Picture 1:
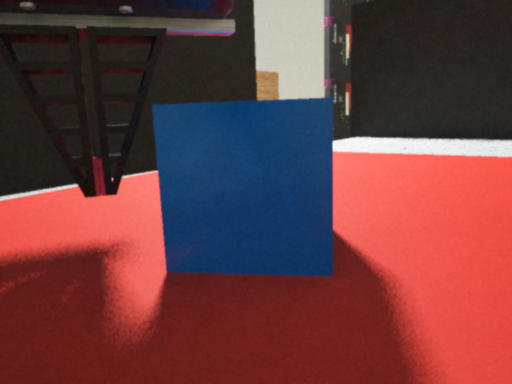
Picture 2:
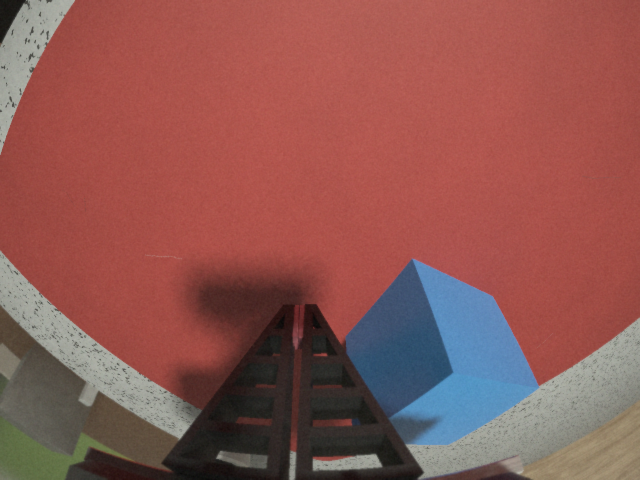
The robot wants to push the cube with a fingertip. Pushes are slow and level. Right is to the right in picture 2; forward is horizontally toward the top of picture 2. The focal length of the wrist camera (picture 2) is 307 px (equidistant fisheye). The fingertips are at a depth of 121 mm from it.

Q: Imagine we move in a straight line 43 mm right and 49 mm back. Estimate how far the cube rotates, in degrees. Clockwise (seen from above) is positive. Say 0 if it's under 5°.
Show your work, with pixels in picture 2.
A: The push goes from (300, 310) to (387, 372).
In picture 2, it goes mostly right.
The center of mass is at (435, 363). Projected to the push's height, it's at (431, 351).
The push's line passes below the center of mass.
Pushing right, below the center of mass, turns it counterclockwise.
Answer: -38

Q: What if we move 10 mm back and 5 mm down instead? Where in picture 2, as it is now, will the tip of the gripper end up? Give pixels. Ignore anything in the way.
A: (301, 318)

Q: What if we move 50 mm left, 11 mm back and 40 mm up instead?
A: (165, 400)

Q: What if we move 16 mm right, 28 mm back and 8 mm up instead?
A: (337, 365)
